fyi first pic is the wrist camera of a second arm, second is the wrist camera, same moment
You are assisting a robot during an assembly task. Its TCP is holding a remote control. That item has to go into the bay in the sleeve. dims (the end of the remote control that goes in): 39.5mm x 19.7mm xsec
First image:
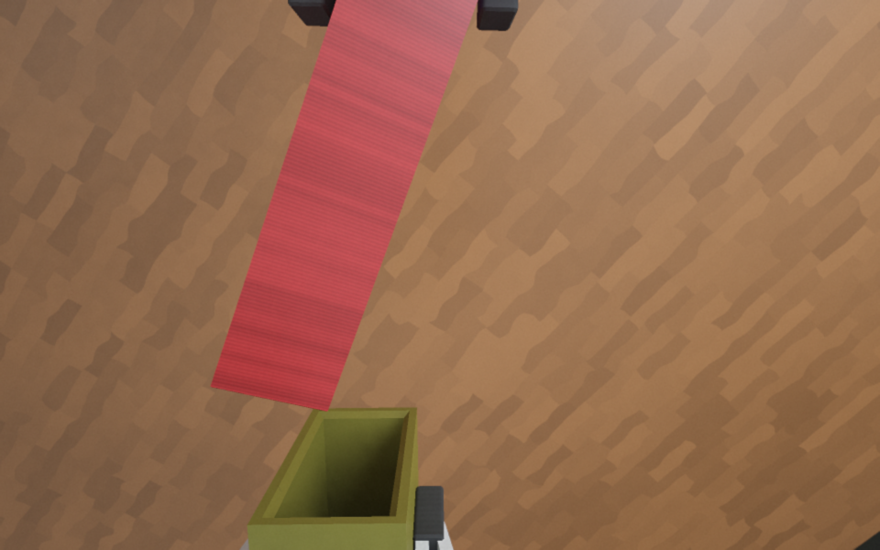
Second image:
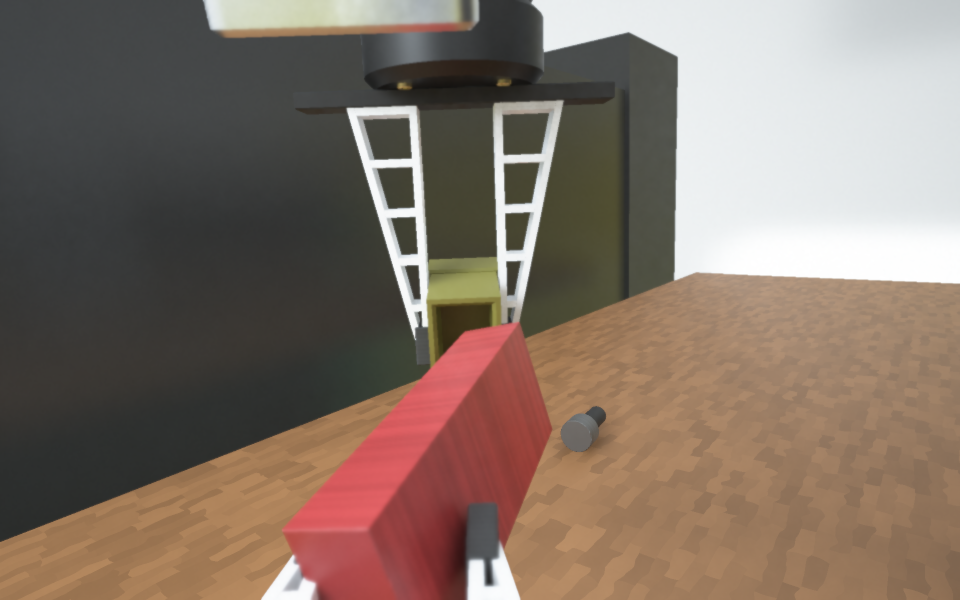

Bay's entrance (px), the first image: [350, 453]
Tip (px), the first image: [274, 355]
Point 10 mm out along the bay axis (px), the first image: [348, 410]
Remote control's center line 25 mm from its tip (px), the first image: [313, 241]
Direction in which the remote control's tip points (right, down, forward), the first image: [-0.35, 0.92, 0.14]
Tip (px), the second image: [509, 380]
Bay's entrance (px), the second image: [466, 357]
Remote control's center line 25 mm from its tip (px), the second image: [484, 419]
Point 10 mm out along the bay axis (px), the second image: [466, 369]
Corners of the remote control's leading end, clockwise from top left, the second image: [465, 331], [519, 321], [552, 428], [499, 433]
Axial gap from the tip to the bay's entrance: 23 mm
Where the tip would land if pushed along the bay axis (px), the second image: [504, 351]
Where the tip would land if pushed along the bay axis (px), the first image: [281, 458]
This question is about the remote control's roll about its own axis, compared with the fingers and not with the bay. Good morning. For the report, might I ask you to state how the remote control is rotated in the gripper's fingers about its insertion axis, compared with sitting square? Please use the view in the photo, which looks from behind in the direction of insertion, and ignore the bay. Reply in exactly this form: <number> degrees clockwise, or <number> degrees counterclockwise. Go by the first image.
16 degrees counterclockwise
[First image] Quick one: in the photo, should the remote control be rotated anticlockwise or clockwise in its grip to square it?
It should be rotated clockwise in its grip.
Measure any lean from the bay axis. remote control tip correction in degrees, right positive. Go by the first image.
21
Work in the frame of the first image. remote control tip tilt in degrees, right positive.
-21
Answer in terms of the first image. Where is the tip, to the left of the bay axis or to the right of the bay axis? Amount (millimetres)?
Left, 14 mm
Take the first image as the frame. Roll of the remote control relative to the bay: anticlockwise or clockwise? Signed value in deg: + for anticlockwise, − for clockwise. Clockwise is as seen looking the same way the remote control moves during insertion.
16
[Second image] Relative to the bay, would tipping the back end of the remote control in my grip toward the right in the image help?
Yes
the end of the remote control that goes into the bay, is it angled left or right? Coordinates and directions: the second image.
right
